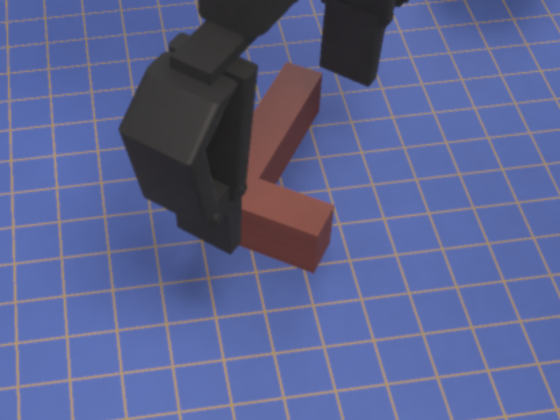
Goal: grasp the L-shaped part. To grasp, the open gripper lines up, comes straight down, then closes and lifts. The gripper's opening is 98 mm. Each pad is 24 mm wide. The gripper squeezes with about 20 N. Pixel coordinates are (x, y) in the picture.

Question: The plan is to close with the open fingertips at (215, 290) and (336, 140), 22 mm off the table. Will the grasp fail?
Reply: No.
